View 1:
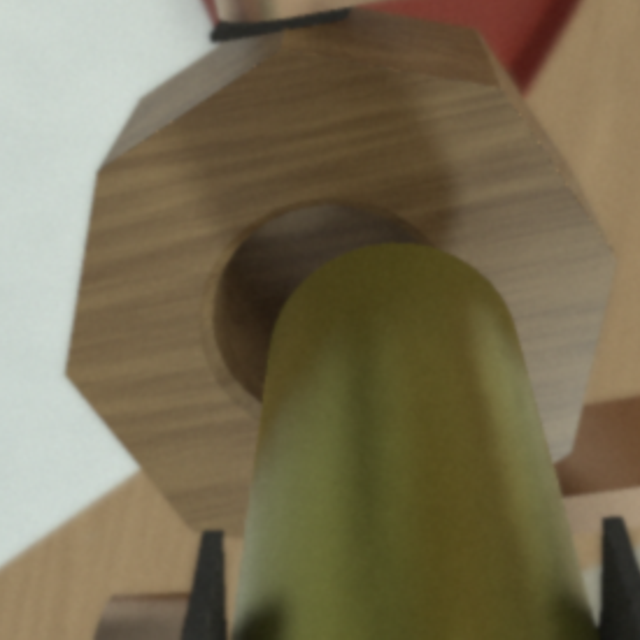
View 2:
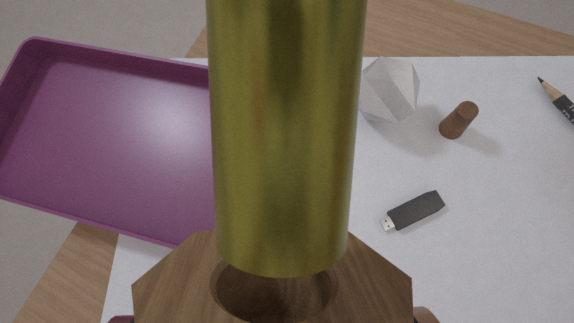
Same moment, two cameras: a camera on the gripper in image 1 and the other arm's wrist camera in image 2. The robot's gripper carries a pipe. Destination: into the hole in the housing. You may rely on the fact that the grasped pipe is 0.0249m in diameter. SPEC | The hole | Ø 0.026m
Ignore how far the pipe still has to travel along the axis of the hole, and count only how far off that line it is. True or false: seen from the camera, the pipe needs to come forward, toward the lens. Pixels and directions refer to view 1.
False
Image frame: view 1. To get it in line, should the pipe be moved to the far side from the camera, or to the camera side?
To the far side from the camera, 2.2 mm.
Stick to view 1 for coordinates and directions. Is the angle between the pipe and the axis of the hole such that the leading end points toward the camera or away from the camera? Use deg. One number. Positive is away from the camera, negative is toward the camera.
0
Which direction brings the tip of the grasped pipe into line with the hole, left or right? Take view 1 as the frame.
left
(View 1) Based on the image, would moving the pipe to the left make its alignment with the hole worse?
No
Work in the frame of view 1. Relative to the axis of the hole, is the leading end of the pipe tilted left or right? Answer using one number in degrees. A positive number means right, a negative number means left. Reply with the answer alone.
0
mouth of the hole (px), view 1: (330, 321)
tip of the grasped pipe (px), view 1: (395, 360)
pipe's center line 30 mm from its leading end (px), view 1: (407, 541)
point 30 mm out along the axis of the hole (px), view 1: (324, 470)
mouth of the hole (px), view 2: (274, 277)
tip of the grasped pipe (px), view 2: (281, 237)
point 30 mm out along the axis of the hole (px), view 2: (276, 148)
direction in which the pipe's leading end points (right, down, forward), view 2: [-0.02, 0.96, 0.29]
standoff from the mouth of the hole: 14.0 mm
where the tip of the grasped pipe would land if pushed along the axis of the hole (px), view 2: (280, 298)
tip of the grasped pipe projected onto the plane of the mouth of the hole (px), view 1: (391, 300)
